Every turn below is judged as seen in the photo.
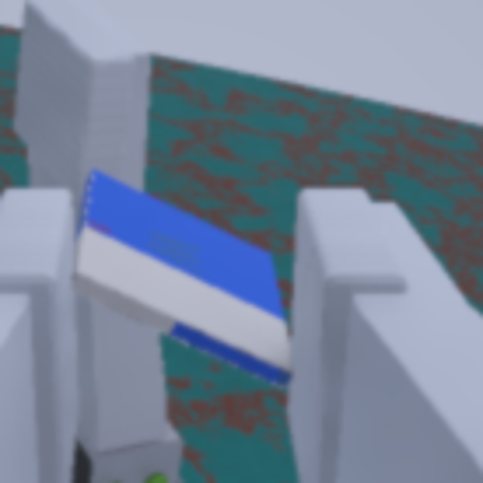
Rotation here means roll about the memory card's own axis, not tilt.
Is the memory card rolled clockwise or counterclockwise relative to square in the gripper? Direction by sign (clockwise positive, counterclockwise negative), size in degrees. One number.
+27
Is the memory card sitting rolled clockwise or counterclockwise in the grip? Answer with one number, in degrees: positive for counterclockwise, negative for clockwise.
-27
